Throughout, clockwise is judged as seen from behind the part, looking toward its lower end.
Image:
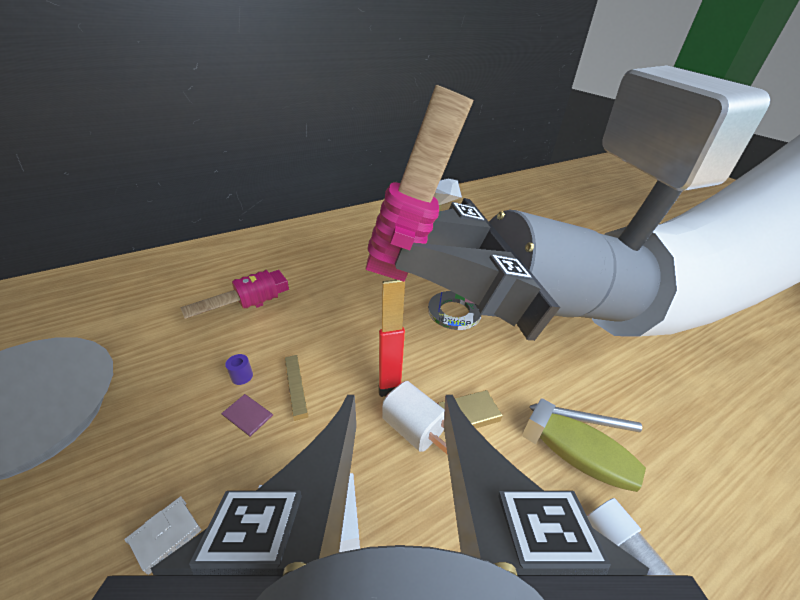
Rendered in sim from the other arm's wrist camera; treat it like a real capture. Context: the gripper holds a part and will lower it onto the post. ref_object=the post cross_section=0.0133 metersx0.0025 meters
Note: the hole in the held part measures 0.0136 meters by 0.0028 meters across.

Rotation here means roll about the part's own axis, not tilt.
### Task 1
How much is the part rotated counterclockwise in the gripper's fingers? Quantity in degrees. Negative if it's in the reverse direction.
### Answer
-17
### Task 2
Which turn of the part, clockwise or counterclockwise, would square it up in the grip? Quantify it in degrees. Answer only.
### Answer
Counterclockwise, 17°
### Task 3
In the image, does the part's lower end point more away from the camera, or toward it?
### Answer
Away
